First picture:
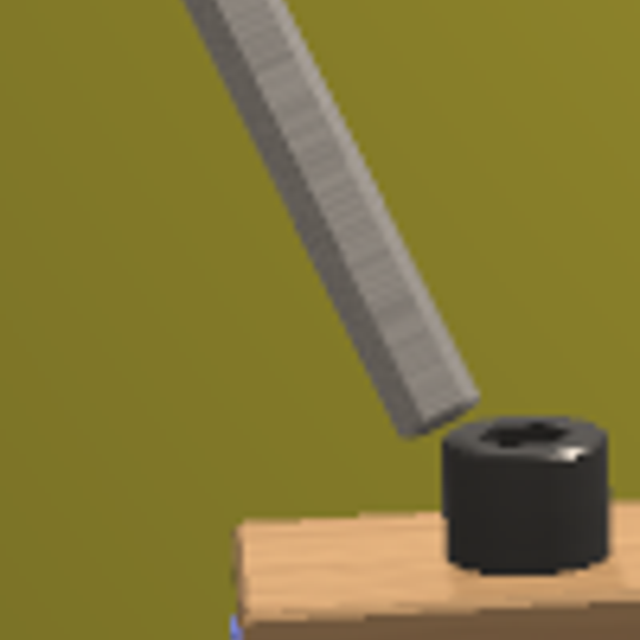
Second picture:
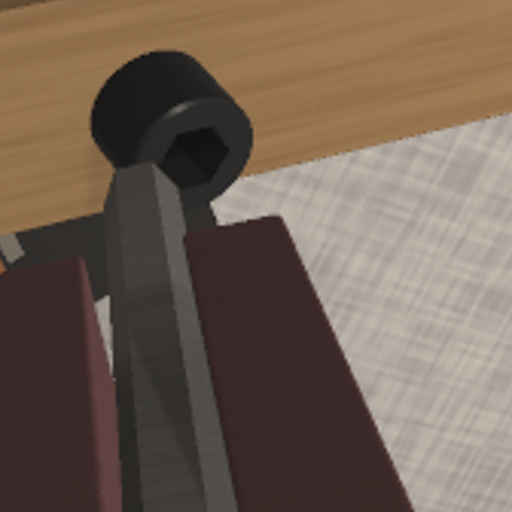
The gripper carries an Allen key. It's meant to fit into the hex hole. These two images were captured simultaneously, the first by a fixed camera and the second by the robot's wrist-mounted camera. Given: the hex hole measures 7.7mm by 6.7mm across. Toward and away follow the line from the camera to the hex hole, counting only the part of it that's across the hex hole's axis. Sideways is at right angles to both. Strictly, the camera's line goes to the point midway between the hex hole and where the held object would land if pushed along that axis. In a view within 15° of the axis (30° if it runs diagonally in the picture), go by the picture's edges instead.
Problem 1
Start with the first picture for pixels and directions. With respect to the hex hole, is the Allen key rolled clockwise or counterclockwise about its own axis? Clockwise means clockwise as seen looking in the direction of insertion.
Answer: counterclockwise
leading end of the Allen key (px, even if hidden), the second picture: (140, 195)
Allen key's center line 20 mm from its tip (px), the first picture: (326, 188)
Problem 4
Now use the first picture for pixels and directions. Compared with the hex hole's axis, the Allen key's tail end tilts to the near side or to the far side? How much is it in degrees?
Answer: far side, 21 degrees
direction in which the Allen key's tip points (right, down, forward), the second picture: [0.07, -0.22, 0.97]
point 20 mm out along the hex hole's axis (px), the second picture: (298, 281)
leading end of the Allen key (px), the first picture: (442, 422)
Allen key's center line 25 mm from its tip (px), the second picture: (151, 277)
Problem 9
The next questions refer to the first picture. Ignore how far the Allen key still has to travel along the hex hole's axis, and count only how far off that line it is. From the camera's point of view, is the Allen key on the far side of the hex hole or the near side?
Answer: The near side
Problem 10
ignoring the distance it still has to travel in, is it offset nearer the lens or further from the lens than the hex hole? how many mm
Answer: nearer the lens, 1.8 mm
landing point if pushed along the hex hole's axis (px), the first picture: (443, 444)
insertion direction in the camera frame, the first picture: [0.03, 0.92, 0.40]
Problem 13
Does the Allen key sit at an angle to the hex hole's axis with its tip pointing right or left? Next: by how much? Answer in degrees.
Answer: right, 24 degrees
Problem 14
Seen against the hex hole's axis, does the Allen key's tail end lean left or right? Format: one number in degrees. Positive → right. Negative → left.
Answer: -24
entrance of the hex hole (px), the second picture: (193, 158)
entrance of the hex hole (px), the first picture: (523, 435)
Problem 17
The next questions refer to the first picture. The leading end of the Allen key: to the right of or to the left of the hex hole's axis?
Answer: left
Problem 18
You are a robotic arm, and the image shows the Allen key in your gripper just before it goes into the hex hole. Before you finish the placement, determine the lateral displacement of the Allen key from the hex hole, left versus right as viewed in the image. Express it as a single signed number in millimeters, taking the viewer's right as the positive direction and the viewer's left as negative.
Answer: -6.3 mm
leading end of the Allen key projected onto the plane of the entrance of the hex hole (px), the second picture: (132, 185)
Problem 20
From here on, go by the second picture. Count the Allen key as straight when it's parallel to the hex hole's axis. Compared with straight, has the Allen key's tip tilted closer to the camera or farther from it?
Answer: Farther from the camera.
